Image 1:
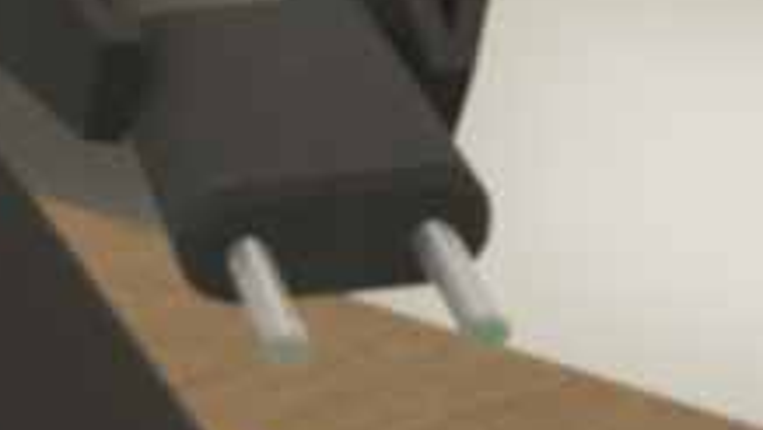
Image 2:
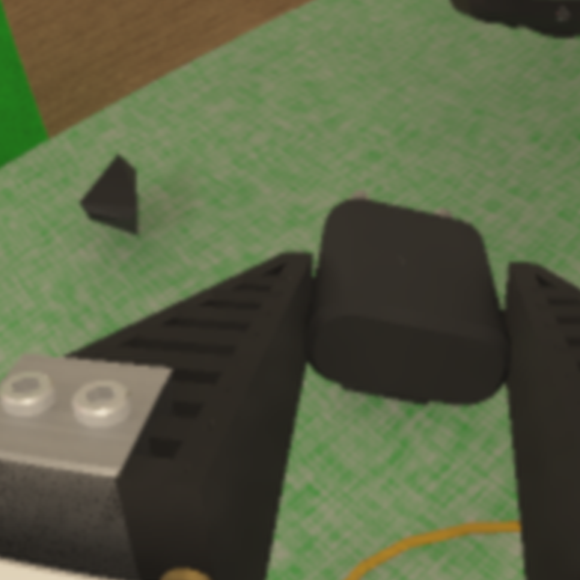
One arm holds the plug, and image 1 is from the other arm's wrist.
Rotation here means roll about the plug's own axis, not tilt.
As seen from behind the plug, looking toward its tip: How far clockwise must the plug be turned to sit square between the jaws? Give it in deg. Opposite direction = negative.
-12
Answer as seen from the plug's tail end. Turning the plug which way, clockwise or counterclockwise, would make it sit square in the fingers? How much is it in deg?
counterclockwise, 12 deg
